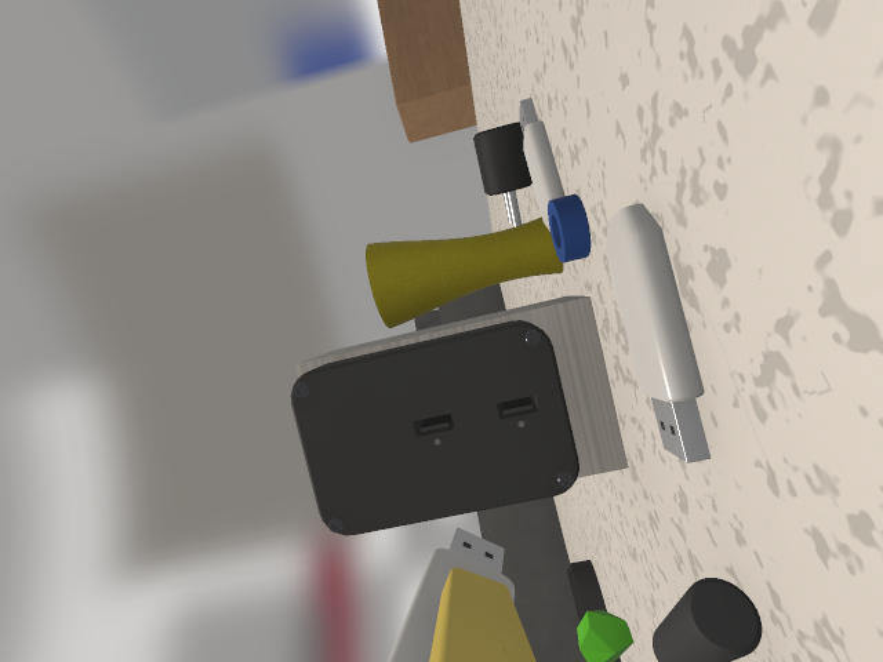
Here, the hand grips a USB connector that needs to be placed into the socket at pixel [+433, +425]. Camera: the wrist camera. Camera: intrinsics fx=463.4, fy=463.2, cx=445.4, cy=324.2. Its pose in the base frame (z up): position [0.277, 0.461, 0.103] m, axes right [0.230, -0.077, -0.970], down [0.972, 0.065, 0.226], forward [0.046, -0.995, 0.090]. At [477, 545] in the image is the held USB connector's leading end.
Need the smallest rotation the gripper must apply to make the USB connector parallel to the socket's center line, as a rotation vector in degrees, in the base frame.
[-6, 0, -1]
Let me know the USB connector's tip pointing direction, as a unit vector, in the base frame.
[0.02, -0.99, -0.11]
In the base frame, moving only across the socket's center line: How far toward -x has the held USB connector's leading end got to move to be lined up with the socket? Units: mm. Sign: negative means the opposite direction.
20.1
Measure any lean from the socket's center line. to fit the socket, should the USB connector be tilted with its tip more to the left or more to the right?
left
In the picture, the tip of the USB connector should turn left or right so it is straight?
left
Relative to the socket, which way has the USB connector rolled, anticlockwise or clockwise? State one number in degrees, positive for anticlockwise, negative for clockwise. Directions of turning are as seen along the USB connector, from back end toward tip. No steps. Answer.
-34
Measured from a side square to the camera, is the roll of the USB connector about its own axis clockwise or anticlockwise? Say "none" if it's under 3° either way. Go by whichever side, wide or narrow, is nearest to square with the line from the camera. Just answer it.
Clockwise
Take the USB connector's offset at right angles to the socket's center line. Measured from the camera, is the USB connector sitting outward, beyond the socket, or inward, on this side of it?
Outward
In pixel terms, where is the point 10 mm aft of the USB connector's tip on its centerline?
[471, 570]
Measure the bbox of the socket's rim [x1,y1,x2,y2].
[412, 413, 454, 437]
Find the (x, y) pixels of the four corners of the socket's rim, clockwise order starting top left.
[412, 421], [451, 413], [454, 429], [416, 437]
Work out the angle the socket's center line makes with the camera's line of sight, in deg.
17
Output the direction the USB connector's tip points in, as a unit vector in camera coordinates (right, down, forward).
[0.19, -0.07, 0.98]
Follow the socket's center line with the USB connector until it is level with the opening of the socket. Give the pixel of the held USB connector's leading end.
[478, 479]
